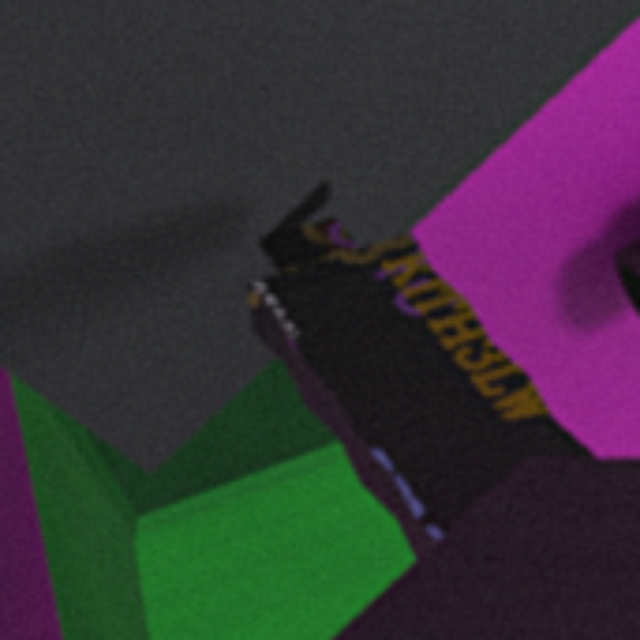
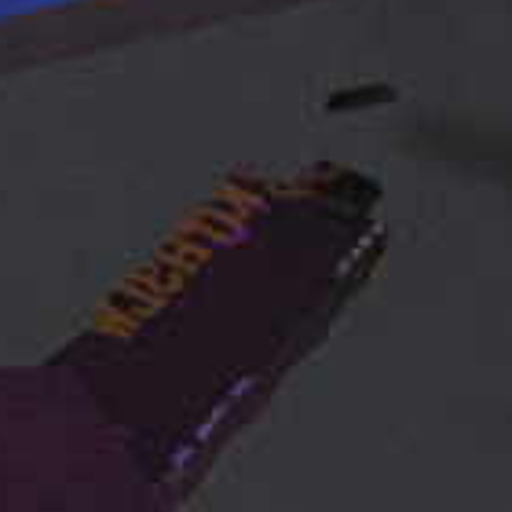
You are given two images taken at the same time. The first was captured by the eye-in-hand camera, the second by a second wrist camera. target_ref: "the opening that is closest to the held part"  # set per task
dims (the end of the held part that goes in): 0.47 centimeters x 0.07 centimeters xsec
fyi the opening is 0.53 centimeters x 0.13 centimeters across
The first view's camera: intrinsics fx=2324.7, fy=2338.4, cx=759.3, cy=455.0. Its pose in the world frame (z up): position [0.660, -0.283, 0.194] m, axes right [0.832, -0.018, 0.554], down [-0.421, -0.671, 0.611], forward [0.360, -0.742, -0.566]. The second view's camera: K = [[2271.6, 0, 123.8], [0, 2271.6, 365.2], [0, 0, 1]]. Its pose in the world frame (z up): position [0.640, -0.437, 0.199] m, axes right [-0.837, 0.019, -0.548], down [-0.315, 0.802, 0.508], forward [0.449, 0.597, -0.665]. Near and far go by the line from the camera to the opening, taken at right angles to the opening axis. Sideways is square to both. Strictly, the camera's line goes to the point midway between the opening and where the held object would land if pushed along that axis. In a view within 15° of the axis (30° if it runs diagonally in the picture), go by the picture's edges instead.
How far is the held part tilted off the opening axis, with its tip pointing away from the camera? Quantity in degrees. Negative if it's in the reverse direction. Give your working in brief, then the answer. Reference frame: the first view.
Tip at (296, 233)
20 mm back along its center line: (461, 449)
If it were straight, that would be at (453, 441)
The difference has a component of 11.2 px further from the camera
At about 14.41 px/mm, that's 11.2 / 14.41 = 0.8 mm
Its rear end leans asin(0.8 / 20) = 2° that way, so its tip points nearer to the camera
Final answer: -2
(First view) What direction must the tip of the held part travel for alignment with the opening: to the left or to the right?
Right
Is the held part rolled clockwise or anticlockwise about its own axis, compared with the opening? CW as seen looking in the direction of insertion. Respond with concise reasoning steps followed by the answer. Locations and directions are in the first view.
Across its tip, its midline runs from (257, 245) to (334, 221)
Matched to the opening, that would run from (265, 261) to (326, 204)
So it's rolled about 33° clockwise
Final answer: Clockwise
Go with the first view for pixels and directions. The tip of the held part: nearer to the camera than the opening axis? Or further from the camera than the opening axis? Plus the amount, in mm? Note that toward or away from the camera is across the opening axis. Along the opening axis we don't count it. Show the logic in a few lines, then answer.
The first view: tip at (296, 233), opening at (299, 216)
The second view: tip at (349, 174), opening at (359, 97)
Let g be the gap along the axis, d the offset away from the first view's camera, and s the offset to the right in the first view
s ≈ -0.7 mm
In the first view it looks 0.6 mm out along the axis: 0.62 g + 0.78 d = 0.6
In the second view it looks 3.6 mm out along the axis: 0.67 g - 0.46 d + 0.58 s = 3.6
Solving: g = 4.2 mm, d = -2.6 mm
Final answer: 2.6 mm nearer
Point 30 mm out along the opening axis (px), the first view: (539, 531)
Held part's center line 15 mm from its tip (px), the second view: (217, 317)
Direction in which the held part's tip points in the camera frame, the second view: [0.52, -0.55, 0.65]
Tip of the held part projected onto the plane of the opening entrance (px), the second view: (382, 135)
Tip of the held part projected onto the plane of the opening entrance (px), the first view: (266, 194)
